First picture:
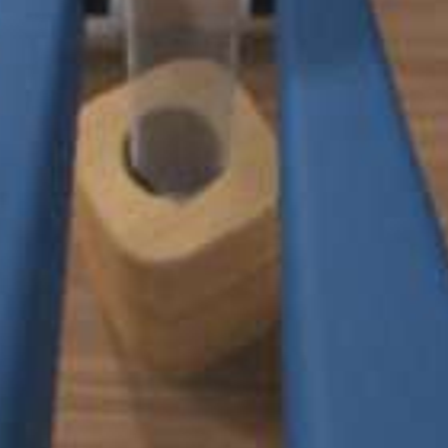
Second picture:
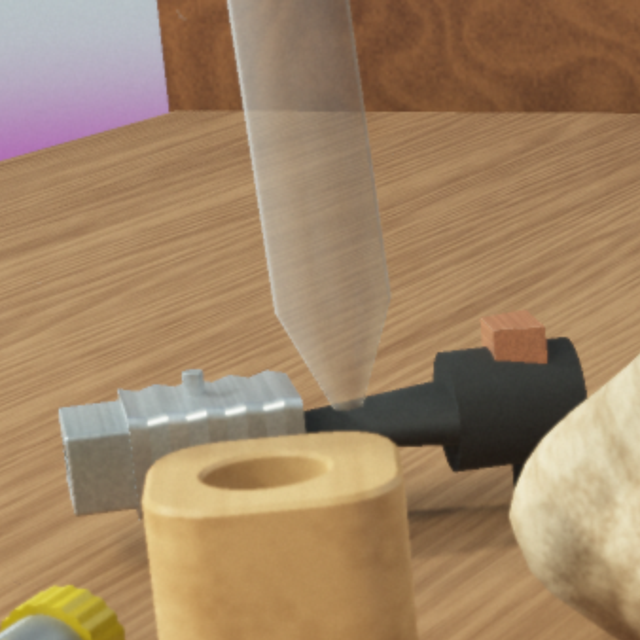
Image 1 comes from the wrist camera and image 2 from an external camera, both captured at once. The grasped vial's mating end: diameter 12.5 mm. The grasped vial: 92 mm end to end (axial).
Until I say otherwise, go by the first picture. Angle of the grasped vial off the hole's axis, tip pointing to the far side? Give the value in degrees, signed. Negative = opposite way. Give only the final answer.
-4
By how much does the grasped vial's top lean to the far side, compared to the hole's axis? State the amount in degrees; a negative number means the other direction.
4
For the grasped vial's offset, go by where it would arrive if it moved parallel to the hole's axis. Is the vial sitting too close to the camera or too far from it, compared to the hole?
Too close
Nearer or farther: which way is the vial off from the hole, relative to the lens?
Nearer
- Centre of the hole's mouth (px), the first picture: [173, 150]
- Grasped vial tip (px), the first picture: [181, 195]
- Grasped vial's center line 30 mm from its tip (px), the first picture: [182, 61]
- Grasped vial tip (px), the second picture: [348, 406]
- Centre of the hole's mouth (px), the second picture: [265, 469]
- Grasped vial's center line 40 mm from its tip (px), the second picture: [293, 35]
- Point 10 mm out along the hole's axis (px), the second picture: [256, 382]
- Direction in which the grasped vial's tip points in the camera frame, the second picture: [0.12, 0.97, 0.22]
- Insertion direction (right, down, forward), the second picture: [0.06, 0.96, 0.28]
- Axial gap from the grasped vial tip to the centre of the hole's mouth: 7.3 mm
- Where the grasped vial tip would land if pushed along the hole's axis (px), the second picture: [354, 471]
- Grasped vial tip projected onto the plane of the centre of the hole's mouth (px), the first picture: [182, 220]
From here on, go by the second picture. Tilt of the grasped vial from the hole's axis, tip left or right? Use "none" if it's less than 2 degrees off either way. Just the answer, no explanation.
Right
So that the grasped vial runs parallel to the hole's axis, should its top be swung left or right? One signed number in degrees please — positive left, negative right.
-3
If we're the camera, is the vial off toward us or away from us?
toward us
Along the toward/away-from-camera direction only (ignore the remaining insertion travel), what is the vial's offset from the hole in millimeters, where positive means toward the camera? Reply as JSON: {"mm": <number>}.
{"mm": 4.0}
